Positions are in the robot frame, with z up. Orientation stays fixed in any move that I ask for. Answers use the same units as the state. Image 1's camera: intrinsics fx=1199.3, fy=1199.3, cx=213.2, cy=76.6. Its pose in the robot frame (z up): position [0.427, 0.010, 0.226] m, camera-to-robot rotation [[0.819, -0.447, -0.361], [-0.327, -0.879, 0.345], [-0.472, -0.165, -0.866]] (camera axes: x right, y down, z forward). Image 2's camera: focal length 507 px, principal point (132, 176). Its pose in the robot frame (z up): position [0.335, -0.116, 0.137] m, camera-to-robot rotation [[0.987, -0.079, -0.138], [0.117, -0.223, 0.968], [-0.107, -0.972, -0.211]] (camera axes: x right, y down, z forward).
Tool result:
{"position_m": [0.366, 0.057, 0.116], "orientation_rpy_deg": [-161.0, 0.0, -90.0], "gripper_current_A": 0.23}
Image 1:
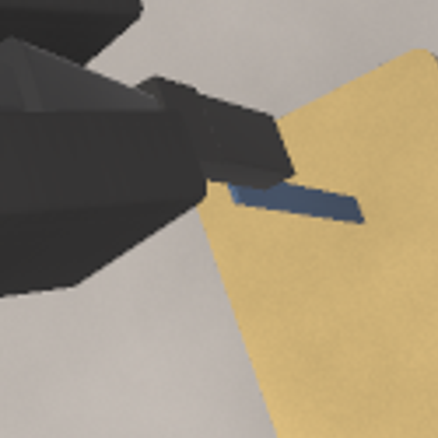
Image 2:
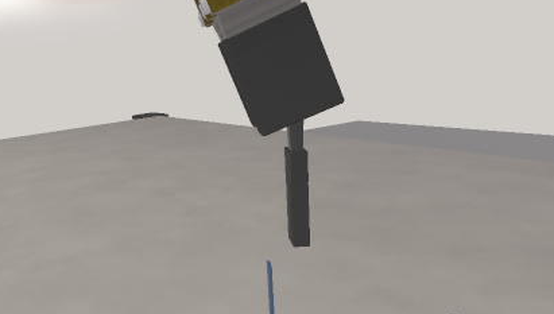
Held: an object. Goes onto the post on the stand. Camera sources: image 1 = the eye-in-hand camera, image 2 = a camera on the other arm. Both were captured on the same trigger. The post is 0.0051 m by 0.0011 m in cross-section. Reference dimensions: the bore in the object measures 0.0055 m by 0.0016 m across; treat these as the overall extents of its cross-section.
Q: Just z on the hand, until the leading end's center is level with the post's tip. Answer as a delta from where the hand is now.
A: [0.000, 0.000, -0.007]

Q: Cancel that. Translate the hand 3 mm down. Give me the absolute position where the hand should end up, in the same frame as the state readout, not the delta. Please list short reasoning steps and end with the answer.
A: Now at [0.366, 0.057, 0.116]
Move by [0.000, 0.000, -0.003]
x: 0.366 + 0.000 = 0.366
y: 0.057 + 0.000 = 0.057
z: 0.116 - 0.003 = 0.113
=> [0.366, 0.057, 0.113]

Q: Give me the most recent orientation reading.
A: [-161.0, 0.0, -90.0]
